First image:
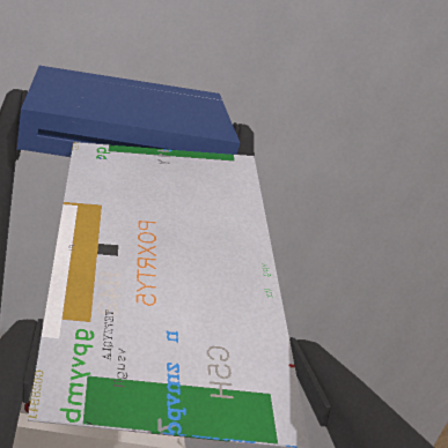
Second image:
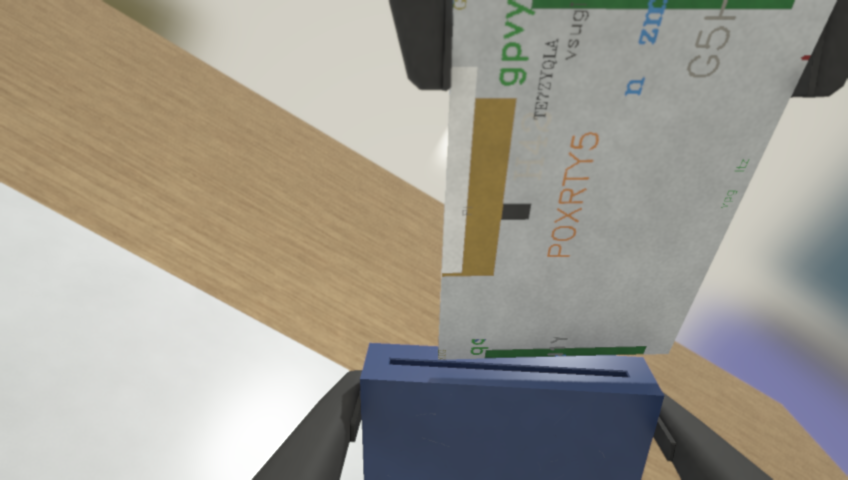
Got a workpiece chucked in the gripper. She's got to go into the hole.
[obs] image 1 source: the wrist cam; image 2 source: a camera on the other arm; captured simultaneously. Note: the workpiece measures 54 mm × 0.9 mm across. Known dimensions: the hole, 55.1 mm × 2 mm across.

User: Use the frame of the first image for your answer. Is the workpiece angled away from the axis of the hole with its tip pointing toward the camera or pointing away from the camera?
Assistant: Toward

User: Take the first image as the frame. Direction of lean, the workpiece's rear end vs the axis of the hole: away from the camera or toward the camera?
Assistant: Away

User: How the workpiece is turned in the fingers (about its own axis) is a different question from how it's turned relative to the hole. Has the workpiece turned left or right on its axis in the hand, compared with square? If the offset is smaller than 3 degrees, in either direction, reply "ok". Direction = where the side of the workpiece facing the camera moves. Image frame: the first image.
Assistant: ok

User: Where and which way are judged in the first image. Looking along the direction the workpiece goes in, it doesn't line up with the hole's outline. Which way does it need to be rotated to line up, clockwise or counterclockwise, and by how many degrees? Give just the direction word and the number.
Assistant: clockwise 6

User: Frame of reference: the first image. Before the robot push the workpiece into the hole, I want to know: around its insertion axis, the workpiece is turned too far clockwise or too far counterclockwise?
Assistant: Too far counterclockwise

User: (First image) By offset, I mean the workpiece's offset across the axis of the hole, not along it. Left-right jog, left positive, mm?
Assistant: 11 mm

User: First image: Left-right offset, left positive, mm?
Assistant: -11 mm

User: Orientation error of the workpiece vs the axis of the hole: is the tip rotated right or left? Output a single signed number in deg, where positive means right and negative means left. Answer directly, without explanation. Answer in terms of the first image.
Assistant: 3

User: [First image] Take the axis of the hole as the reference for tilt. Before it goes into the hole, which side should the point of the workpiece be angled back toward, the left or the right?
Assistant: It should be angled back toward the left.

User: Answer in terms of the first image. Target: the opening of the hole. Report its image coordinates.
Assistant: [126, 146]

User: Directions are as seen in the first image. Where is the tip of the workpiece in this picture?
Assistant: [162, 149]

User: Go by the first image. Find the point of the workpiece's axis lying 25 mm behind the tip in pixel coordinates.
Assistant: [163, 209]

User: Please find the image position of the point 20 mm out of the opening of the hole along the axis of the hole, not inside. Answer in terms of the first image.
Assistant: [127, 177]

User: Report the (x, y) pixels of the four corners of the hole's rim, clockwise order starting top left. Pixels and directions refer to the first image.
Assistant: [39, 129], [215, 156], [213, 162], [38, 135]

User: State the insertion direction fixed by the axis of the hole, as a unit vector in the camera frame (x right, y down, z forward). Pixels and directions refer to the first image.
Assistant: [0.06, -0.47, 0.88]

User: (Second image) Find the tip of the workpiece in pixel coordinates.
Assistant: [553, 355]

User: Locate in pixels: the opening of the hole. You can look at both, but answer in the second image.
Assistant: [507, 367]

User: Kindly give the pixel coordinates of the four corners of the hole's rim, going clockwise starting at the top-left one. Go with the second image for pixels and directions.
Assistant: [391, 358], [624, 371], [627, 376], [390, 363]

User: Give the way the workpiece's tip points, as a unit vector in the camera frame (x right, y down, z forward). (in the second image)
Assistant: [-0.01, 0.79, 0.62]

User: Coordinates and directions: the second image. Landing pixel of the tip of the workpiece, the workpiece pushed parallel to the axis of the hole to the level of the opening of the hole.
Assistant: [552, 364]

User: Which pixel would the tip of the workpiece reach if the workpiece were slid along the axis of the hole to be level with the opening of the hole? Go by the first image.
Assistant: [162, 146]

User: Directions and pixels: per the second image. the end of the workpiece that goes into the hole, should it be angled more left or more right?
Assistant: right

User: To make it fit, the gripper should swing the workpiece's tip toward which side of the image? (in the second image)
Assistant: Right

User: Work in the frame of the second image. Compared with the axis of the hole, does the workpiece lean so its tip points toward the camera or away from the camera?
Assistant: Away

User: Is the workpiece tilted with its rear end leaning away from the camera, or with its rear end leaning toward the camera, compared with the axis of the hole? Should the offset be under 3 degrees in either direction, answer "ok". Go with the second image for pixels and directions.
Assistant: Toward
